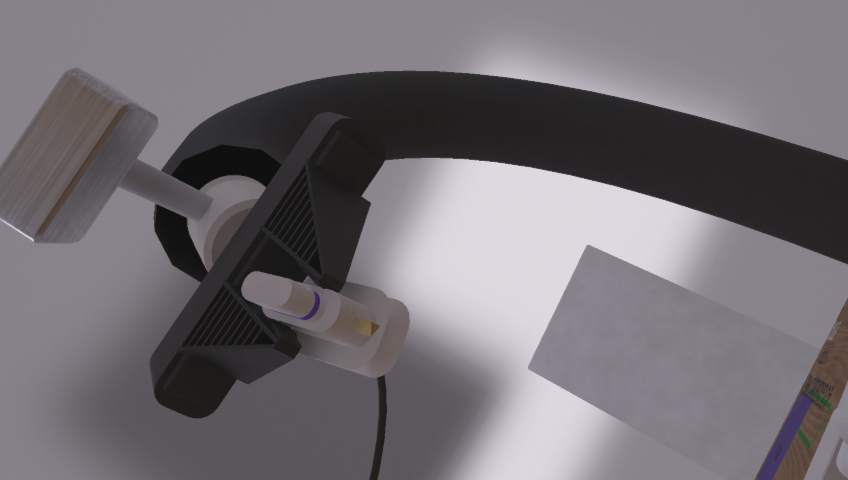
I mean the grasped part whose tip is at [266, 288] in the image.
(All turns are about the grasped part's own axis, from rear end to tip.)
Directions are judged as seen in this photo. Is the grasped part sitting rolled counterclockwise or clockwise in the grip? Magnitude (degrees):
Counterclockwise, 19 degrees

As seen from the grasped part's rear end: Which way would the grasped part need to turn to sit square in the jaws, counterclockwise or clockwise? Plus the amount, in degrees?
Counterclockwise, 19 degrees

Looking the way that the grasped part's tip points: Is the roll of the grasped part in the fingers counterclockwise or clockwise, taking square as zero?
Clockwise

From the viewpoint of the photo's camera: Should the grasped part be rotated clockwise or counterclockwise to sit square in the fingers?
Clockwise
